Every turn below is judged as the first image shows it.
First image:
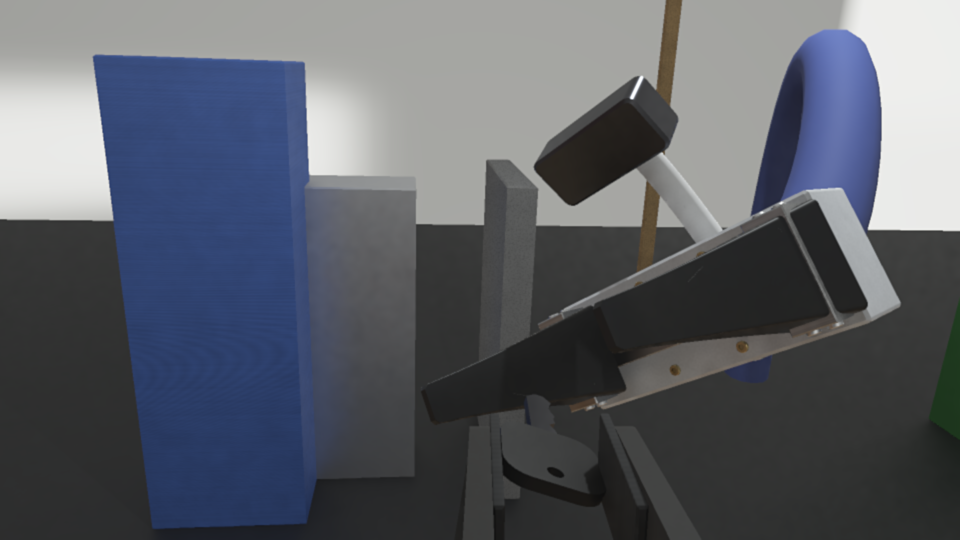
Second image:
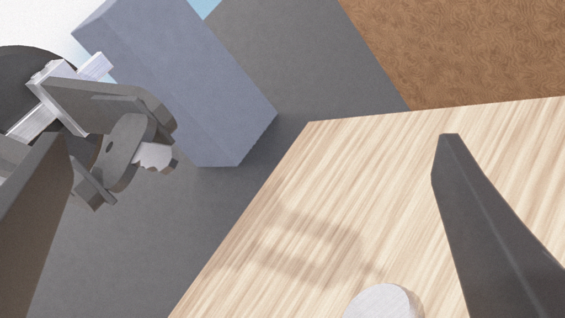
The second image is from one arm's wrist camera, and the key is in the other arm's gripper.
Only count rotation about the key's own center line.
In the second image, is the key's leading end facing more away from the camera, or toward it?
toward
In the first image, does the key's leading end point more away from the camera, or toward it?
away
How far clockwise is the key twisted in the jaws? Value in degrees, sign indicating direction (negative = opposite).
19
